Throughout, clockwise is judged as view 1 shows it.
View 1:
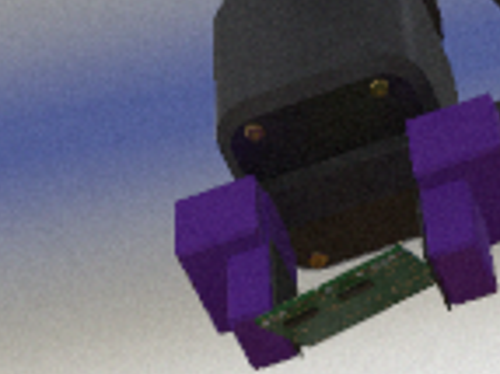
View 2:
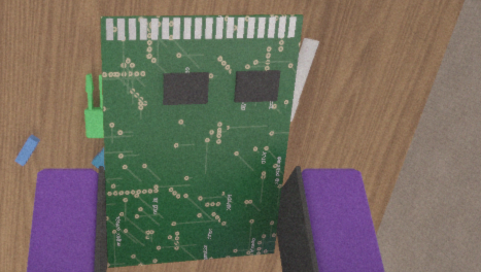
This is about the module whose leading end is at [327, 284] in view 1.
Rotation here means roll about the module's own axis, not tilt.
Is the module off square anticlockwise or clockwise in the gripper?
anticlockwise
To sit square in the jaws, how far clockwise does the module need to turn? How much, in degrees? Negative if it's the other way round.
9
